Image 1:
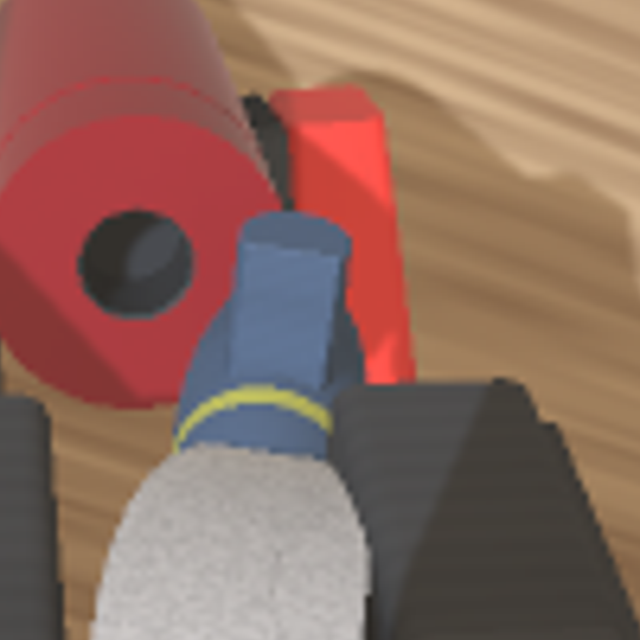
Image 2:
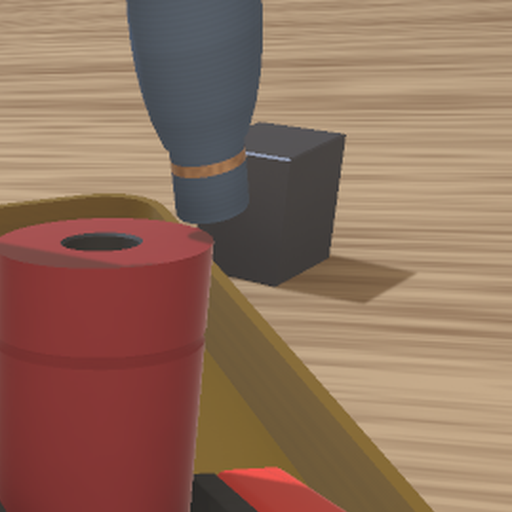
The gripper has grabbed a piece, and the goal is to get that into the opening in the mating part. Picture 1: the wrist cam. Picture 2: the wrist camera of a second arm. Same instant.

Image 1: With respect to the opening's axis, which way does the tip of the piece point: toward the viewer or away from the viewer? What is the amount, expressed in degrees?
toward, 5°

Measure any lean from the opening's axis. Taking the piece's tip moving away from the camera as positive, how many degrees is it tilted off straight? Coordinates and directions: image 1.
-5°

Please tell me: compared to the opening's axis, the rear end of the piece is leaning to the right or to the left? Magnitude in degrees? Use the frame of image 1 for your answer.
left, 14°

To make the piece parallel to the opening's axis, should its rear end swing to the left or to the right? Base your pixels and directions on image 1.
right
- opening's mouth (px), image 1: (136, 265)
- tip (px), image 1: (298, 267)
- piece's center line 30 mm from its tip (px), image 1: (238, 605)
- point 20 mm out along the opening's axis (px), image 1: (166, 415)
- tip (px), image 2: (212, 209)
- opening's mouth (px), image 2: (101, 241)
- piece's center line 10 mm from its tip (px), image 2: (200, 82)
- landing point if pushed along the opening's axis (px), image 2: (210, 233)
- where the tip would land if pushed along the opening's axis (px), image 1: (294, 255)
